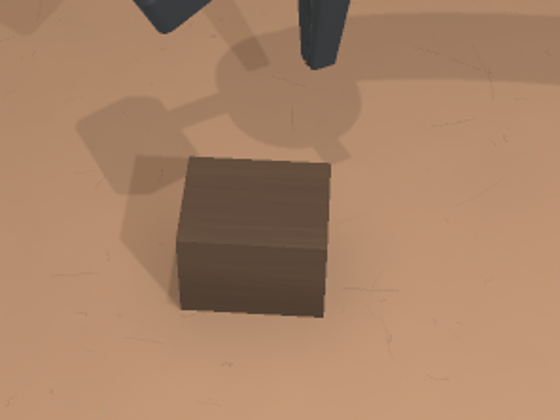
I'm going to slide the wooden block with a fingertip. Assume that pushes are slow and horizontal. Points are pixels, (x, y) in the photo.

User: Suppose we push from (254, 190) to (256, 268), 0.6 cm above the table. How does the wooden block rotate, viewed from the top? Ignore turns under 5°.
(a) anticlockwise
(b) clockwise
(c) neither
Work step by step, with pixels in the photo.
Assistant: In the photo, it goes mostly down.
The center of mass is at (255, 236). Projected to the push's height, it's at (256, 262).
The push's line passes through the center of mass.
Pushing down, through the center of mass, slides it with almost no turn.
Answer: c
